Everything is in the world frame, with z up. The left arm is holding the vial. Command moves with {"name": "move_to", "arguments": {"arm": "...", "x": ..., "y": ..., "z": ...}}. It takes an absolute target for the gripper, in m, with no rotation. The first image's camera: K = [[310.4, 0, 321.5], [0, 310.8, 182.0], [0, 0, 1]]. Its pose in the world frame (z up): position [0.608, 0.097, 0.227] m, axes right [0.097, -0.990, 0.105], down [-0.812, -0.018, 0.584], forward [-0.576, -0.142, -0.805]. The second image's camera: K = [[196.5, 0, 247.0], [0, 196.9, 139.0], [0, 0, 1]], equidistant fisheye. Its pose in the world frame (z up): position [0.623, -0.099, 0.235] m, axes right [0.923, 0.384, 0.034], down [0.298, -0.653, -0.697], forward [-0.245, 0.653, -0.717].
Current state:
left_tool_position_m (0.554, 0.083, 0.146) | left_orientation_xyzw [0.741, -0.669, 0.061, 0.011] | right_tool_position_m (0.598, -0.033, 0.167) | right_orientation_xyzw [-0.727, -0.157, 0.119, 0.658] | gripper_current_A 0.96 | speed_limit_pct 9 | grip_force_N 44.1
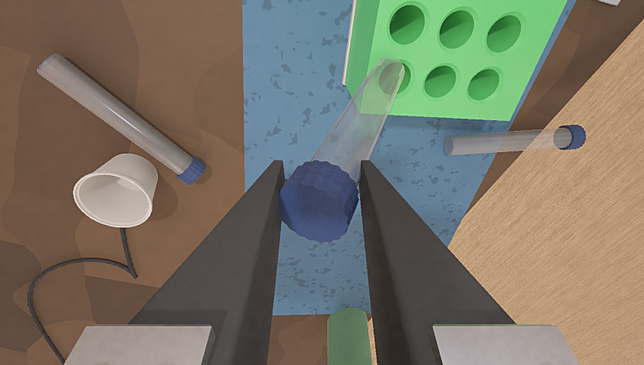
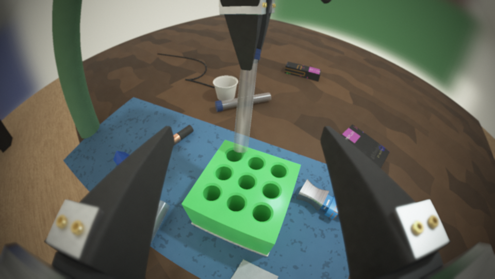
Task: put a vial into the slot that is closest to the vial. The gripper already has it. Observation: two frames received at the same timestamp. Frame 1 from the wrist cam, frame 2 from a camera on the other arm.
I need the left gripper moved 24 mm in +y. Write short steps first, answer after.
Now at (0.554, 0.083, 0.146)
Move by (0.000, 0.024, 0.000)
x: 0.554 + 0.000 = 0.554
y: 0.083 + 0.024 = 0.107
z: 0.146 + 0.000 = 0.146
=> {"name": "move_to", "arguments": {"arm": "left", "x": 0.554, "y": 0.107, "z": 0.146}}

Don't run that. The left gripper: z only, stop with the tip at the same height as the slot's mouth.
{"name": "move_to", "arguments": {"arm": "left", "x": 0.554, "y": 0.083, "z": 0.143}}

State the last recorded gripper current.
0.96 A
